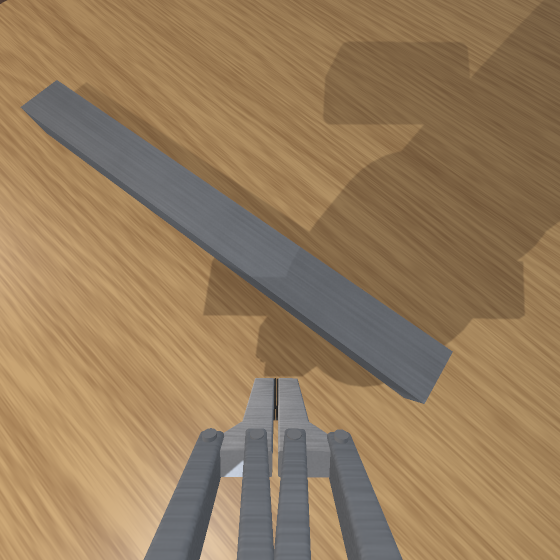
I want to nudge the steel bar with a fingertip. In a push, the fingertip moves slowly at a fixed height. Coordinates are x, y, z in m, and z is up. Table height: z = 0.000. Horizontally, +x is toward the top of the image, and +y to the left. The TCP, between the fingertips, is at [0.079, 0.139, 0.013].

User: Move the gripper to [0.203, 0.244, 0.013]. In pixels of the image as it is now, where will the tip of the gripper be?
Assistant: [101, 166]

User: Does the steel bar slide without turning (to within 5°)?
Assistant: Yes.

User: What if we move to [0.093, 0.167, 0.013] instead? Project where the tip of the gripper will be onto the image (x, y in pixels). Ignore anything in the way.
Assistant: [218, 357]

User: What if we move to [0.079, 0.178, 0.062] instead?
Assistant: [144, 403]
